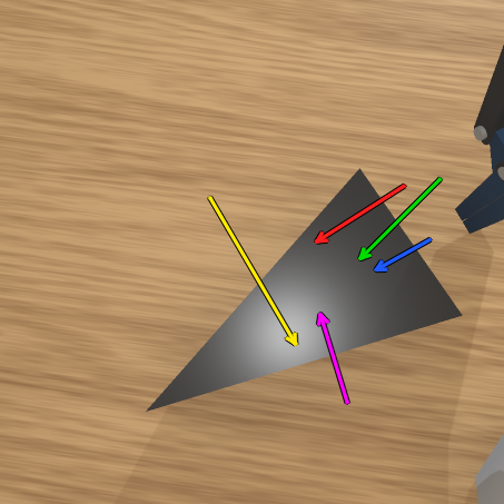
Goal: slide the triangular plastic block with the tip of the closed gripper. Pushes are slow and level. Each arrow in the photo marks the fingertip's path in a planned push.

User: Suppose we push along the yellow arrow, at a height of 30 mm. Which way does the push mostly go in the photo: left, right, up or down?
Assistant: down

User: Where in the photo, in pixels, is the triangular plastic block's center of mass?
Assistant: [321, 299]

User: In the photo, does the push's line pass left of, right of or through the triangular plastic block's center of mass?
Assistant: Left of it

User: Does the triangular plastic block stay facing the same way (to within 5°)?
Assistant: No
